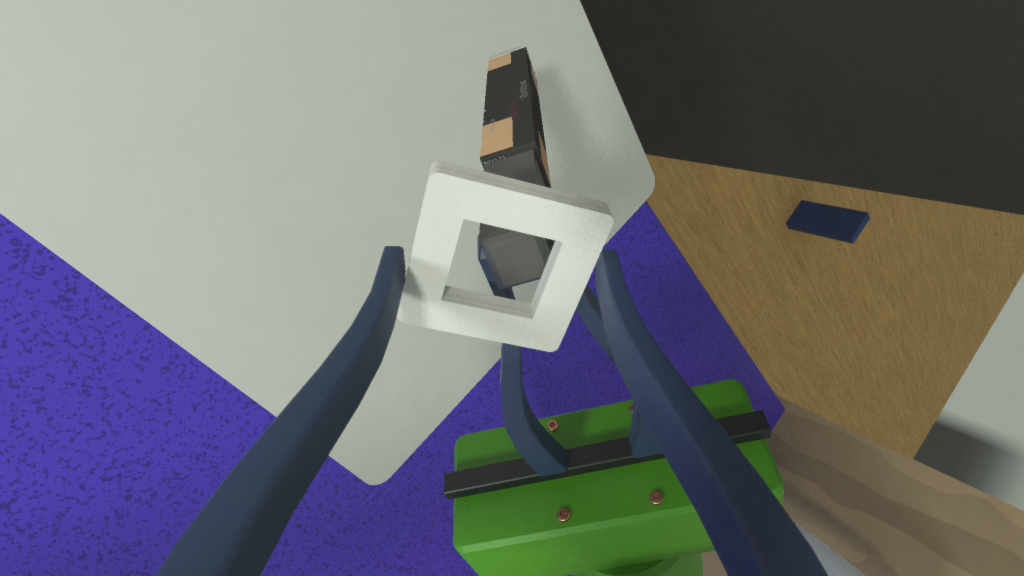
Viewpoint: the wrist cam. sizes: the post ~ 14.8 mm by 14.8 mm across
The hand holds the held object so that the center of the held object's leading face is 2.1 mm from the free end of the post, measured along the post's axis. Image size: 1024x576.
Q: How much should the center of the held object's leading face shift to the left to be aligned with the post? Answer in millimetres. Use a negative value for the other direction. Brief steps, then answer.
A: Leading end at (499, 257), post at (519, 262)
Gap along the axis ≈ 2.1 mm
Pushed straight on, it lands at (499, 252)
Its miss has a component of 19.3 px to the left
Scale that way ≈ 4.33 px/mm
Offset = 19.3 / 4.33 = 4.5 mm
=> -4.5
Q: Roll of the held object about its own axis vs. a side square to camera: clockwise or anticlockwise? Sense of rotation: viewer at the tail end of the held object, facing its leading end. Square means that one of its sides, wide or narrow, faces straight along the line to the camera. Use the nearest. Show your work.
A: Across its leading end, its midline runs from (414, 237) to (580, 275)
Square to the camera, that would run from (413, 259) to (585, 254)
So it's rolled about 17° clockwise
=> Clockwise
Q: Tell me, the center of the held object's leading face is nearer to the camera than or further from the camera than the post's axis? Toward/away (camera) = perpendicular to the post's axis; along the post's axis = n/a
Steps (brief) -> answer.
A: Leading end at (499, 257), post at (519, 262)
Gap along the axis ≈ 2.1 mm
Pushed straight on, it lands at (499, 252)
Its miss has a component of 10.8 px nearer to the camera
Scale that way ≈ 3.65 px/mm
Offset = 10.8 / 3.65 = 3.0 mm
=> Nearer
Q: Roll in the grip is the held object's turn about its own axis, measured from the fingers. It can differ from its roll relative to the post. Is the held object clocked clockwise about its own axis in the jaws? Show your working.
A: Across its leading end, its midline runs from (414, 237) to (580, 275)
Square in the fingers, that would run from (413, 257) to (585, 257)
So it's rolled about 15° clockwise
=> Yes
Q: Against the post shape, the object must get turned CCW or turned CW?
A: CCW
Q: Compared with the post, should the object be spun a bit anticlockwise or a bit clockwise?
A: anticlockwise
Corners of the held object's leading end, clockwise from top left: (432, 157), (611, 202), (553, 336), (399, 305)
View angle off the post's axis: 33°
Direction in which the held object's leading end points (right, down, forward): [-0.03, -0.59, 0.81]
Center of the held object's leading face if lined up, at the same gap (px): (519, 267)
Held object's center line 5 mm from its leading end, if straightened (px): (499, 269)
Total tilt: 2°
